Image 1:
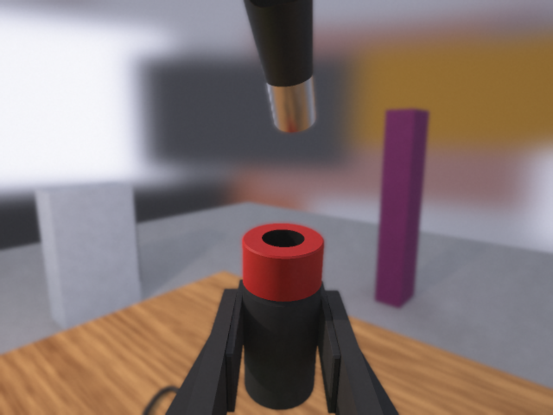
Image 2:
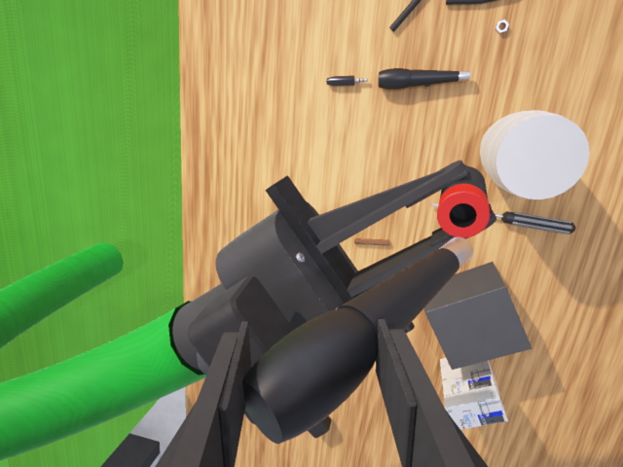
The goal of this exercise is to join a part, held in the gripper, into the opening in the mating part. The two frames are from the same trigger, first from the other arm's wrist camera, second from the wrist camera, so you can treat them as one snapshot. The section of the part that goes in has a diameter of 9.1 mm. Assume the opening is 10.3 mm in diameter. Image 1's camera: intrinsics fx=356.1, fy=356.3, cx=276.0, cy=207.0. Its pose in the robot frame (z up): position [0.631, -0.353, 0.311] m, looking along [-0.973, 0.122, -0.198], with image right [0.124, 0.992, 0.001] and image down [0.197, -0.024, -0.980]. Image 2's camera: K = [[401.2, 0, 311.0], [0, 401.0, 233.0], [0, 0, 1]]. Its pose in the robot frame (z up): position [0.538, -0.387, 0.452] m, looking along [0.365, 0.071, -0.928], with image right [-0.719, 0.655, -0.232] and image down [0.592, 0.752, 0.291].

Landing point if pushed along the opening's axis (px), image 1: (290,240)
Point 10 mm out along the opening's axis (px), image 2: (462,224)

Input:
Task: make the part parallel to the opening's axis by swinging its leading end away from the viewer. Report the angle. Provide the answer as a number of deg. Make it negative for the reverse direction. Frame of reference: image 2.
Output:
4
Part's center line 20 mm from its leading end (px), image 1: (281,20)
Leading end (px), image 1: (295,120)
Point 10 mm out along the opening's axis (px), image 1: (284,198)
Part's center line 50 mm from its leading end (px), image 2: (368,323)

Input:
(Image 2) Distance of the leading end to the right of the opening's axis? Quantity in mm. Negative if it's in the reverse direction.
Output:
-0.1

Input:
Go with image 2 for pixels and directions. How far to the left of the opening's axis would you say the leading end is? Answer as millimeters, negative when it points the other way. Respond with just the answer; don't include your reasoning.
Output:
0.1
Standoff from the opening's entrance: 27.7 mm
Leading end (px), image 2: (461,248)
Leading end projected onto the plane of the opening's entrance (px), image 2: (462,220)
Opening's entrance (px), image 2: (462,215)

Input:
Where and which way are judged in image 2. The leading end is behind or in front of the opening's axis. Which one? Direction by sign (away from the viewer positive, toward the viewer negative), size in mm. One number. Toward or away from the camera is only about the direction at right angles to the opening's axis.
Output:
2.2
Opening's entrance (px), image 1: (283,237)
